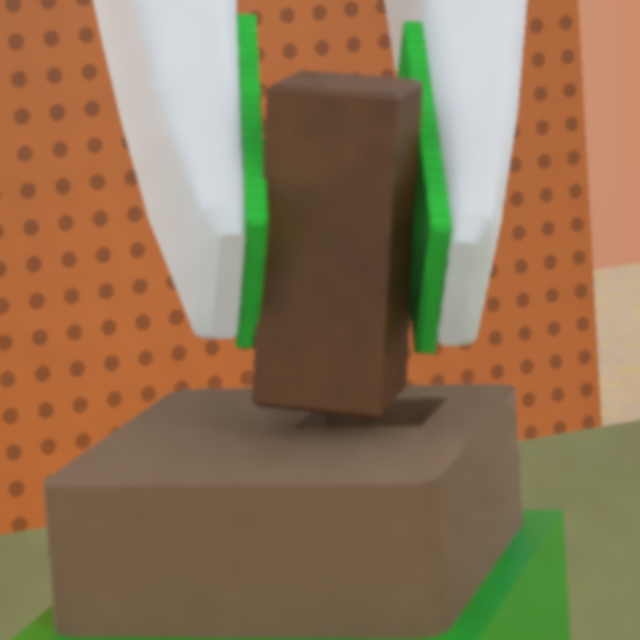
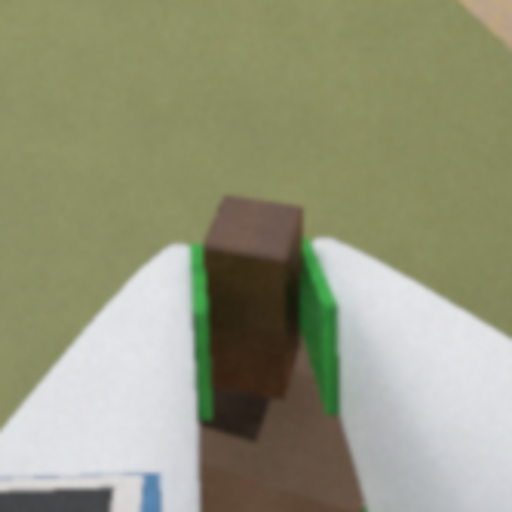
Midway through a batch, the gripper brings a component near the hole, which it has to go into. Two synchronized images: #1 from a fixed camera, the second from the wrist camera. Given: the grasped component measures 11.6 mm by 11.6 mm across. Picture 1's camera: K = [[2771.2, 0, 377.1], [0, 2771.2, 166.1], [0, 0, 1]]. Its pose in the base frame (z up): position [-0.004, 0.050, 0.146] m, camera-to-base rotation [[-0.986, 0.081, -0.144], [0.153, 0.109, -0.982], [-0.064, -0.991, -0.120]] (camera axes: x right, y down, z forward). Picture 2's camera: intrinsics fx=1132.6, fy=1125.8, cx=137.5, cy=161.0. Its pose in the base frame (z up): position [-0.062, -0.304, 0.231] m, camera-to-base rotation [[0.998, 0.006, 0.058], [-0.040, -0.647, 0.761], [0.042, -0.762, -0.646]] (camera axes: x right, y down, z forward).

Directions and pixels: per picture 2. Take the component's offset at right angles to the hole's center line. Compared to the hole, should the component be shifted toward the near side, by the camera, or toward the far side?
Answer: Toward the near side, 5.4 mm.

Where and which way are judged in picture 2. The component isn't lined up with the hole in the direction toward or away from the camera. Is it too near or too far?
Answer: Too far

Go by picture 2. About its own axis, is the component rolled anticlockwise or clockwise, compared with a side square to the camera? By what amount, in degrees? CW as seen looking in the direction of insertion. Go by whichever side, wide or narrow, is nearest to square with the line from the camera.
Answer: 14.2° clockwise

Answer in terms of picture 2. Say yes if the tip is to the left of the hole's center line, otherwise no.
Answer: no

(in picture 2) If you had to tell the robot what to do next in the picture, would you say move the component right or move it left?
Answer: I'd say move it left.

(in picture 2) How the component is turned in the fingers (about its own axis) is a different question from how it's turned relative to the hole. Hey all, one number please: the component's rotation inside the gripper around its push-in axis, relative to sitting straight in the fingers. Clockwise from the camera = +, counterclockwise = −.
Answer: 17.8°

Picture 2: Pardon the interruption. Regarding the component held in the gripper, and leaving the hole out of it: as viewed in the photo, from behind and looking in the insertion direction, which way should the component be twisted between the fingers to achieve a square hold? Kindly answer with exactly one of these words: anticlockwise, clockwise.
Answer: anticlockwise

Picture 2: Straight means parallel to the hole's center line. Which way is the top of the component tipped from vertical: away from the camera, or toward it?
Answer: away

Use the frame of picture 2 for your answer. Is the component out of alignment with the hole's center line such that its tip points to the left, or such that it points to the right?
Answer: right

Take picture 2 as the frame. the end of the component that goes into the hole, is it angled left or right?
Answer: right
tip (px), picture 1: (330, 399)
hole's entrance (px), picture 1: (371, 412)
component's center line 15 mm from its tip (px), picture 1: (338, 235)
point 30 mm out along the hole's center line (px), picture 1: (350, 87)
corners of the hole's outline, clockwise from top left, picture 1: (292, 427), (325, 399), (448, 397), (421, 426)
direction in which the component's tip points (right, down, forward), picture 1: [-0.05, 0.99, 0.16]
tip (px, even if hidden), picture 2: (255, 366)
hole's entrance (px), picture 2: (228, 401)
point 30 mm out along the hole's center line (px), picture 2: (249, 261)
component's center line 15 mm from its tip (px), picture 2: (254, 296)
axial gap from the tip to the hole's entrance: 2.6 mm
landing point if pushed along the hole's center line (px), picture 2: (253, 377)
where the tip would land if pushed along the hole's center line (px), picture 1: (332, 427)

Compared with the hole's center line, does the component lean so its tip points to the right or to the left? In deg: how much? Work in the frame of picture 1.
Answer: 6.7° left

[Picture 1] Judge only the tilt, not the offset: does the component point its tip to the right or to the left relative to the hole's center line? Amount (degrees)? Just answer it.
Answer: 6.7° left

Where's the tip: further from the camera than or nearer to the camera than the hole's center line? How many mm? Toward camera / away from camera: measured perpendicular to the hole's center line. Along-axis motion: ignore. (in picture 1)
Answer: 5.1 mm nearer

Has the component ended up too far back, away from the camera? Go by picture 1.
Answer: No
